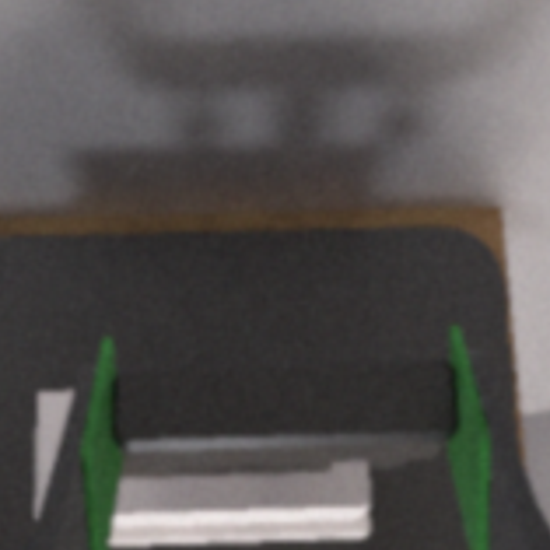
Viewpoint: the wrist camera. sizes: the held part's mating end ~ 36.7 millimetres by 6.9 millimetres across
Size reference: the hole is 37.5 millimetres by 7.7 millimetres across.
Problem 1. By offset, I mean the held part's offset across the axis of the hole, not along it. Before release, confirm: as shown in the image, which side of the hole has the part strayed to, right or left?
Right
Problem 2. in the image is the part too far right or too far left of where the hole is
too far right
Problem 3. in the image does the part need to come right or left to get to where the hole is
left
